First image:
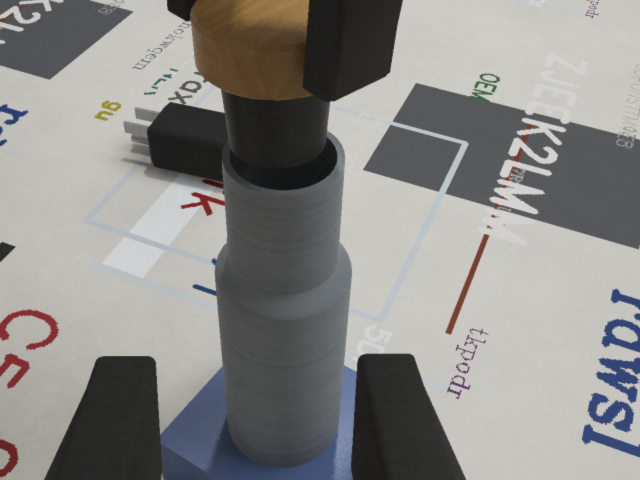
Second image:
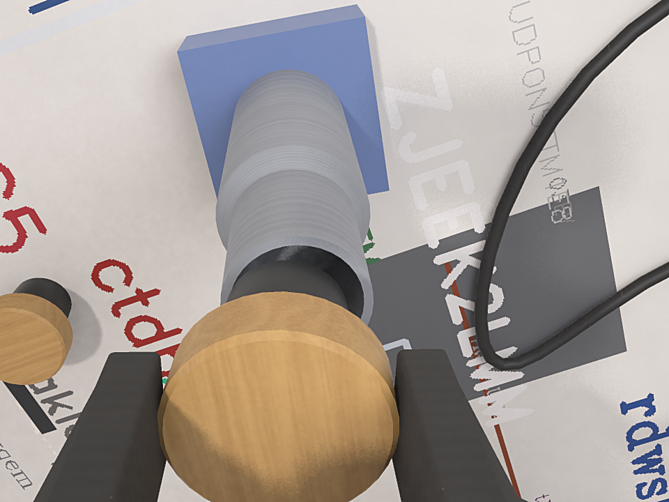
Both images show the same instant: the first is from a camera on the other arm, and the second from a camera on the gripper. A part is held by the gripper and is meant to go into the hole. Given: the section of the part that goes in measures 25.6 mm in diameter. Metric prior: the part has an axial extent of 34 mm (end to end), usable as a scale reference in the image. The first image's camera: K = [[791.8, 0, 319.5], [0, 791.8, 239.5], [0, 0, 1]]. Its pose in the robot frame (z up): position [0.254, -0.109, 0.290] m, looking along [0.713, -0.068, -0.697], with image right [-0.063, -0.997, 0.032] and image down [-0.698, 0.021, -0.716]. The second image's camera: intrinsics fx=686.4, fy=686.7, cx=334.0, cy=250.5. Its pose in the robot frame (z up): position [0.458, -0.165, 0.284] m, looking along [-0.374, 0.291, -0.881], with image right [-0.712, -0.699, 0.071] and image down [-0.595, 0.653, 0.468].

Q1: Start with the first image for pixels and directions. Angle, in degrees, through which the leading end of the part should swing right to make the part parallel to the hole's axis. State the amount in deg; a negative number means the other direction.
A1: -1
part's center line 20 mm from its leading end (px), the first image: [275, 65]
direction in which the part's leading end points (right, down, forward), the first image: [-0.02, 0.75, 0.66]
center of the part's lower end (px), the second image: [287, 314]
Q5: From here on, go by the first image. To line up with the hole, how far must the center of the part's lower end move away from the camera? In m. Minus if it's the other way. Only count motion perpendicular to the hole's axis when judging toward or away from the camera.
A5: -0.0015
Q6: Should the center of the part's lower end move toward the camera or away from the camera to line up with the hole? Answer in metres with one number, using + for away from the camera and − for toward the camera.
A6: -0.0015
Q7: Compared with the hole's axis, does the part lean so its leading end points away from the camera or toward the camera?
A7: toward
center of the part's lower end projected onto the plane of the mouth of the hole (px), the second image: [286, 304]
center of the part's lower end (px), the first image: [277, 139]
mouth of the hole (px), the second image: [297, 304]
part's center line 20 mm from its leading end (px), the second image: [282, 378]
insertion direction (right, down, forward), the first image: [-0.03, 0.72, 0.70]
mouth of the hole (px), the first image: [283, 155]
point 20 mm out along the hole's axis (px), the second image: [300, 367]
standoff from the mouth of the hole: 0.0034 m
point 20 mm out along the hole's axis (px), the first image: [283, 85]
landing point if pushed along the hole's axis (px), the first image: [277, 151]
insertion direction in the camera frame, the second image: [-0.07, -0.47, 0.88]
